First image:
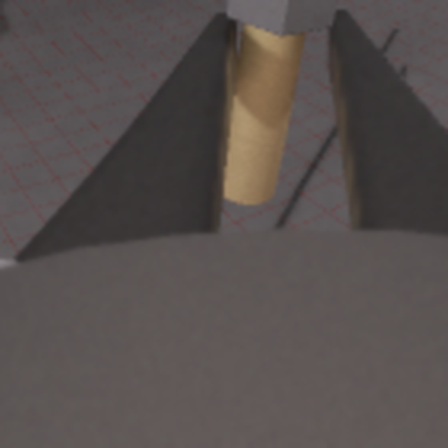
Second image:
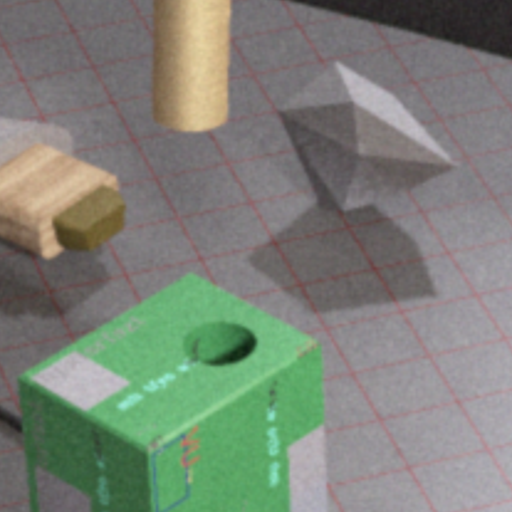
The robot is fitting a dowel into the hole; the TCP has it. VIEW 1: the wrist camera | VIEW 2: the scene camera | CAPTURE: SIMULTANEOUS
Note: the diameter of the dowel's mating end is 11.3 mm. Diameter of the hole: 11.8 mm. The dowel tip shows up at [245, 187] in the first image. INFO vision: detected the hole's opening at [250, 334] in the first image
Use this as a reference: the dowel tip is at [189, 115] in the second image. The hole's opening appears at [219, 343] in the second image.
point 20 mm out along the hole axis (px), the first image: [247, 273]
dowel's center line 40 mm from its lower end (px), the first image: [277, 13]
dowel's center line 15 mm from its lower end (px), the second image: [191, 23]
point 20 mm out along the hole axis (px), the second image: [214, 239]
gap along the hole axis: 0.042 m
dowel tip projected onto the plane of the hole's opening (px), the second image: [202, 339]
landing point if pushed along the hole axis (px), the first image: [252, 325]

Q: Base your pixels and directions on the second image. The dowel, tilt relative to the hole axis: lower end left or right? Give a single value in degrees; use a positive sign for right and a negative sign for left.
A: -4

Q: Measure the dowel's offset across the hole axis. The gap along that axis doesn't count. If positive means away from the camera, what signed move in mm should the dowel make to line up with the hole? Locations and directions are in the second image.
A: -1 mm

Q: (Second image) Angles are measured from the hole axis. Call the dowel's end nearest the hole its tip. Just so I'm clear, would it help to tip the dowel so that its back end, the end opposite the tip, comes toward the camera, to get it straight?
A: Yes

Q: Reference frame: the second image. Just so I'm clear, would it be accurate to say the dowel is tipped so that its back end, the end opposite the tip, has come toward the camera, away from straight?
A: No
